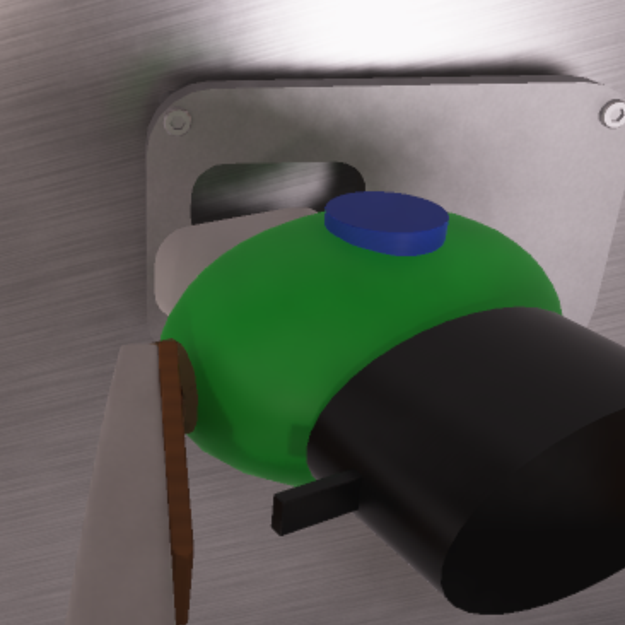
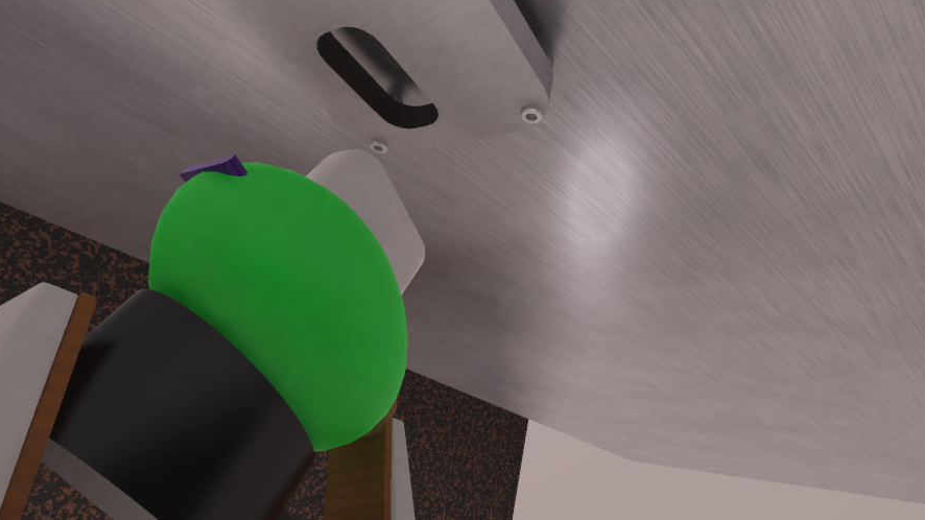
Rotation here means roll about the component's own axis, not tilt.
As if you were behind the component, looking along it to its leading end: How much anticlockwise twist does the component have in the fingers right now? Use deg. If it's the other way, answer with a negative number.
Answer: 0
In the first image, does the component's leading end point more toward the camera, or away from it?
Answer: Away
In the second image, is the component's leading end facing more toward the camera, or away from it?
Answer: Away
